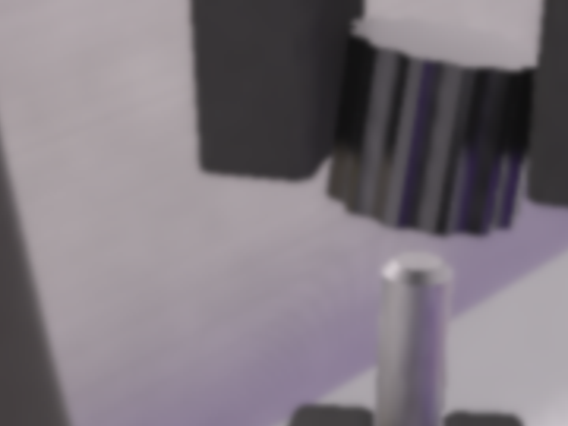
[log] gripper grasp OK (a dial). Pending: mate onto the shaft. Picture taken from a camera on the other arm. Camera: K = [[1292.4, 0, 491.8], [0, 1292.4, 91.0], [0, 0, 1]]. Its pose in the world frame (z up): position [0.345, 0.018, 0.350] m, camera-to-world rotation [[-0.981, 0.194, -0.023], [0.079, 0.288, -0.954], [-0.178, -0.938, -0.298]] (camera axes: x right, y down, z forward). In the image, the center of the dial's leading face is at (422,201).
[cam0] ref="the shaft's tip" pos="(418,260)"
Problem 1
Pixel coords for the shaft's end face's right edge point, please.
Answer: (442,261)
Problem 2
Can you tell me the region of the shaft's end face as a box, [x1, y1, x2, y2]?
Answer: [394, 251, 442, 269]
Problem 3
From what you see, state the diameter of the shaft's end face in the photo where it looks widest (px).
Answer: 48 px
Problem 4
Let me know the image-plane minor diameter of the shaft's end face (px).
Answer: 18 px
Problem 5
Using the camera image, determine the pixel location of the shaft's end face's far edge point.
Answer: (418,251)
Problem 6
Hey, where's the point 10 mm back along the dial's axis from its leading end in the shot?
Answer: (443,80)
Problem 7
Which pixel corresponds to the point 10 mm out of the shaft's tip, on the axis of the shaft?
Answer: (424,154)
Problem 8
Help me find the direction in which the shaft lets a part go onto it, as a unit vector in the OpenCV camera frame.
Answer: [-0.07, 0.97, 0.25]
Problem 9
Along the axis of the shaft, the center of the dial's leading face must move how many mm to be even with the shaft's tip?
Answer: 9 mm
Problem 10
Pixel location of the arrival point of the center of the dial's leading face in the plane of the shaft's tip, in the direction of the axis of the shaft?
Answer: (415,311)
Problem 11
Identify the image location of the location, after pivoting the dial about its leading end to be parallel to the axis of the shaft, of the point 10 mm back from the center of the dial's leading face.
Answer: (429,79)
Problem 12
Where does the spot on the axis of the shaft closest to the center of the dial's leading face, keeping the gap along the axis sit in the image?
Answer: (424,159)
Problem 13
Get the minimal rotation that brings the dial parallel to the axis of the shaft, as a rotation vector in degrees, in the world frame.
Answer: [0, 6, 0]
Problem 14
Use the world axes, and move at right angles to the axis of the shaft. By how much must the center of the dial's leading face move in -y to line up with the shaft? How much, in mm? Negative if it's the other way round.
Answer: 11
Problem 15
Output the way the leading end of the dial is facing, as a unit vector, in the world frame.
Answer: [0.35, 0.04, -0.94]
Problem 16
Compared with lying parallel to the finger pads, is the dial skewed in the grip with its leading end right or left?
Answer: Left
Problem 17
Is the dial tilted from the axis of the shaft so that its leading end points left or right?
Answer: Left
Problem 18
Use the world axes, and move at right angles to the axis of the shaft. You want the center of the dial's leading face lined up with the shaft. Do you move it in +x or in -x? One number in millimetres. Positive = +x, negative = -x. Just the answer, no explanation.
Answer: 0
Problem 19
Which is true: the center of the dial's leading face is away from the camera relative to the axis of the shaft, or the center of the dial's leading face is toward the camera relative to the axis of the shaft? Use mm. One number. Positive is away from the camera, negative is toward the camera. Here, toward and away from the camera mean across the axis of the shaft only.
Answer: -11
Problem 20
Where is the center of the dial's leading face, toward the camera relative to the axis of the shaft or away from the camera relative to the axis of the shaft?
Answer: Toward
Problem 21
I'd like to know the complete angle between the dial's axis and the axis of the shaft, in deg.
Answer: 6 degrees
